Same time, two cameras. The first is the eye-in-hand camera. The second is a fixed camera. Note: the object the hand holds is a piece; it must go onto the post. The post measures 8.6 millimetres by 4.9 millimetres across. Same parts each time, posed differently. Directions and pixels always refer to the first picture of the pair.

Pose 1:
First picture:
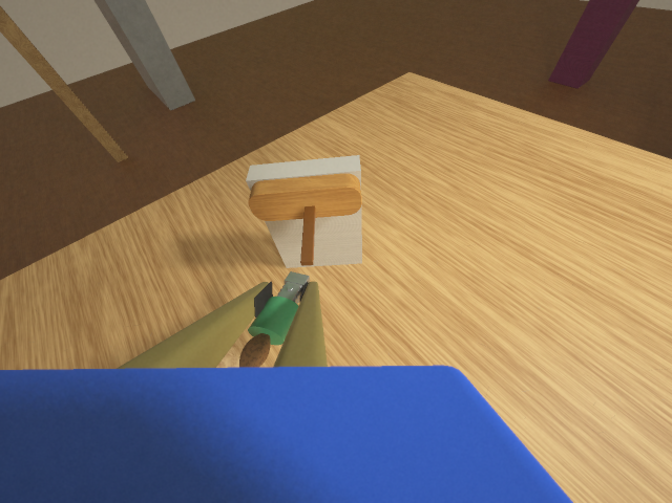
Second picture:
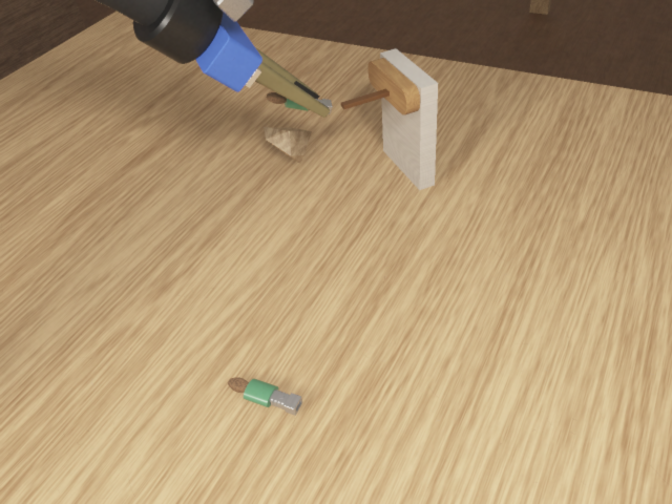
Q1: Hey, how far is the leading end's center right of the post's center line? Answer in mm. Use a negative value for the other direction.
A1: -4
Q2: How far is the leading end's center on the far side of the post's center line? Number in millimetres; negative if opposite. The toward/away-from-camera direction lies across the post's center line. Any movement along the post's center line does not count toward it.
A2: 1
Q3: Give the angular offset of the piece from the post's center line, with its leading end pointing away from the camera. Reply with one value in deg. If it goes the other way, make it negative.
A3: 17
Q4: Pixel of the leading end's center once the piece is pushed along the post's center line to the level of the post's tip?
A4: [301, 263]

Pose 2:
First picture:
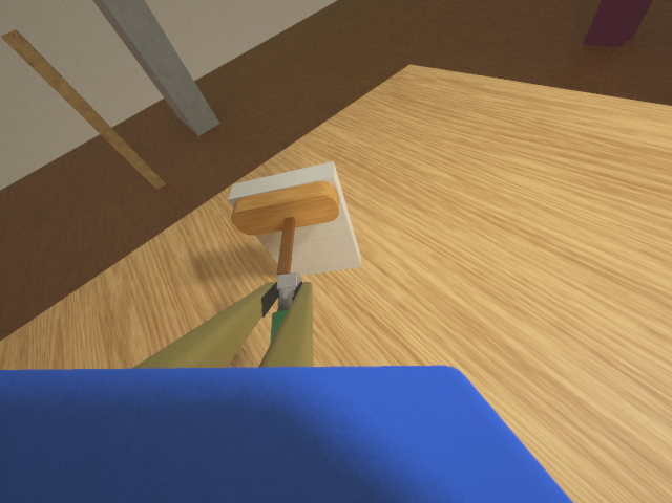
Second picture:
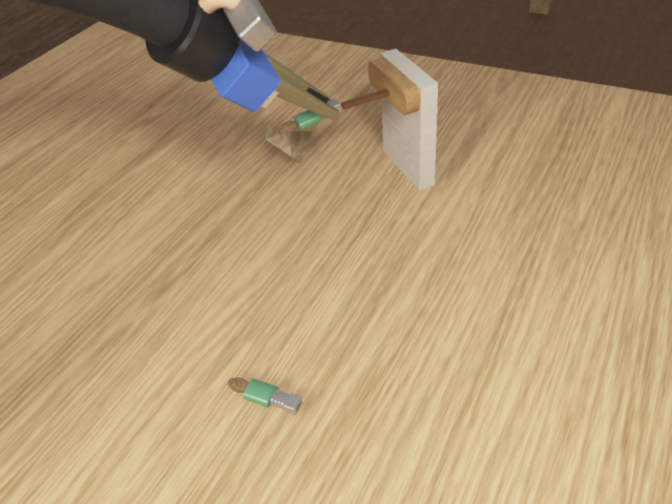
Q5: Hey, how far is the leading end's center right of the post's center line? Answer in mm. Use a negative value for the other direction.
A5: 5
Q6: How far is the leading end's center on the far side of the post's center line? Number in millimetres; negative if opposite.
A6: -12
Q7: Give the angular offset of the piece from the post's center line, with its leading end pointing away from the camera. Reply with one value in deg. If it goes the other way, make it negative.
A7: -7
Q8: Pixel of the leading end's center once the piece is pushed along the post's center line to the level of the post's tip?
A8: [291, 266]

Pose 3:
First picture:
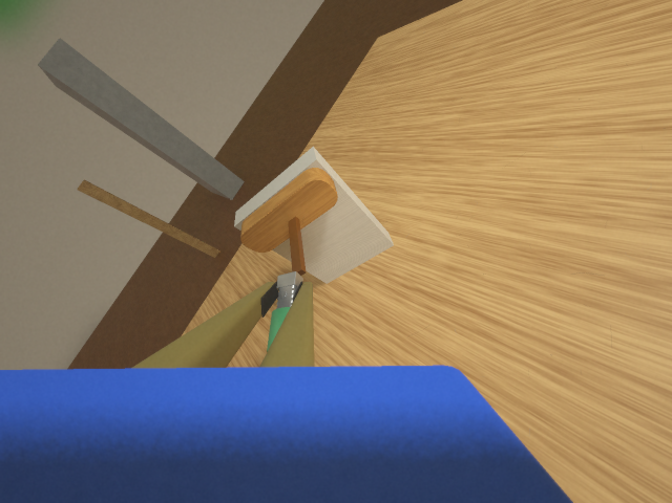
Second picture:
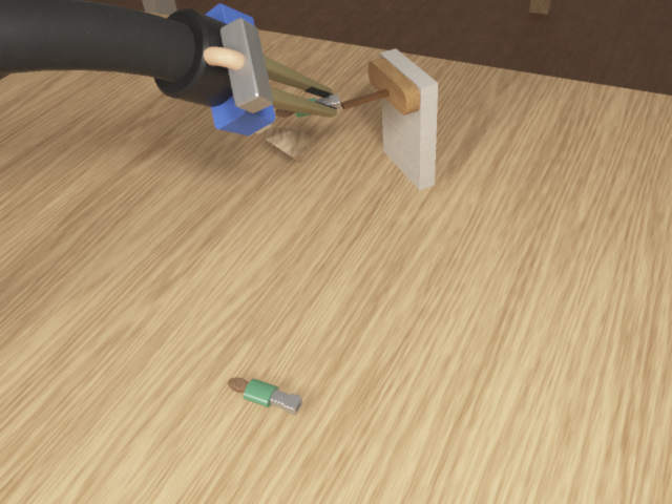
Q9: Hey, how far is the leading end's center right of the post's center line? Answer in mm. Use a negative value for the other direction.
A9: -6
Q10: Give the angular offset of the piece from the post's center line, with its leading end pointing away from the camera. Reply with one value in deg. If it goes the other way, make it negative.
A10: -6
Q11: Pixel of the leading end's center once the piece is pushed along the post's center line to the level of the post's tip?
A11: [290, 275]
